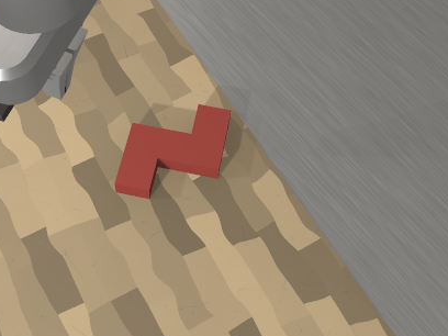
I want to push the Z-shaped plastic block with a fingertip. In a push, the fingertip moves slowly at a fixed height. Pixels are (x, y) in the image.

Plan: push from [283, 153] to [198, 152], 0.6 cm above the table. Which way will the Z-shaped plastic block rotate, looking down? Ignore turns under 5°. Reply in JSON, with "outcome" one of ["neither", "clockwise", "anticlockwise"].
{"outcome": "neither"}

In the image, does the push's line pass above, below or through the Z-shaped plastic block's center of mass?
Through it

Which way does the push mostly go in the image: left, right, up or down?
left
